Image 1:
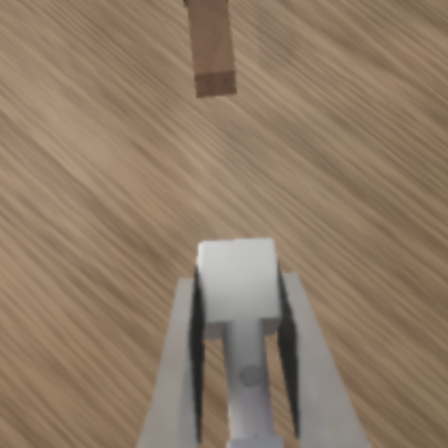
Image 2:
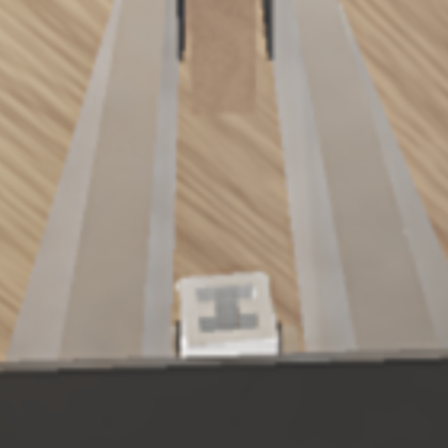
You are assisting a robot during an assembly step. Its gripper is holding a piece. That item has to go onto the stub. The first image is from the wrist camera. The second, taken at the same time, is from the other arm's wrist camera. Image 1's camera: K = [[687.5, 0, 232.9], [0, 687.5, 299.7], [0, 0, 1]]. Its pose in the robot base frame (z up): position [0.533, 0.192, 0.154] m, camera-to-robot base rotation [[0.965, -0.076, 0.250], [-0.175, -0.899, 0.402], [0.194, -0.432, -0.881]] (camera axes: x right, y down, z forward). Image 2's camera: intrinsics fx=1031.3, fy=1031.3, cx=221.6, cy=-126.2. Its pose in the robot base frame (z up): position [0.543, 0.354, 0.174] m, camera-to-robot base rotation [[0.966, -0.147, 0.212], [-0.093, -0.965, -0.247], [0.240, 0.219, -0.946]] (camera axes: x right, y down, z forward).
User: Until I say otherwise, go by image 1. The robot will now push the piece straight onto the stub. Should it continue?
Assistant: No. Roll the piece 4° anticlockwise, as seen from its tail end. Then push it straight on.
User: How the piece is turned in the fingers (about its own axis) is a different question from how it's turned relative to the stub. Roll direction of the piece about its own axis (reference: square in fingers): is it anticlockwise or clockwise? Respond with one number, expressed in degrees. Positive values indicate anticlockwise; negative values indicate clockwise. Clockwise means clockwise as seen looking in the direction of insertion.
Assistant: -4
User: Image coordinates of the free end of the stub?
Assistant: (215, 84)
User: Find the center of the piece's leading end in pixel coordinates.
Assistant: (234, 252)
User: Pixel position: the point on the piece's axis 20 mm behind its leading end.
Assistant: (244, 355)
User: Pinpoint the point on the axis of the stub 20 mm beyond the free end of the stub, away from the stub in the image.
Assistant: (225, 172)
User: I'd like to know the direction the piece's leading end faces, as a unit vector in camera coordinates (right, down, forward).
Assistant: [-0.09, -0.96, 0.28]
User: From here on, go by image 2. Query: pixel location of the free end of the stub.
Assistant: (223, 95)
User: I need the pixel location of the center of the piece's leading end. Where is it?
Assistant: (226, 307)
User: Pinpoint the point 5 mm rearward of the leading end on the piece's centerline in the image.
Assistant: (227, 333)
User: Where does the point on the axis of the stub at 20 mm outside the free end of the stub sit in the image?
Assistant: (225, 213)
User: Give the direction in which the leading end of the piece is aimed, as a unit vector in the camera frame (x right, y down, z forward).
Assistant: [0.00, -0.93, -0.37]
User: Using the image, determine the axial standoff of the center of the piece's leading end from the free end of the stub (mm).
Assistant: 37.1
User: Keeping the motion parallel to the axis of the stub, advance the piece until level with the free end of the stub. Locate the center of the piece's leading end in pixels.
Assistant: (222, 97)
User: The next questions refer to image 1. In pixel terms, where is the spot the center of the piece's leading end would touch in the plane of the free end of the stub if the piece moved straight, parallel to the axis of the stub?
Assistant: (215, 83)
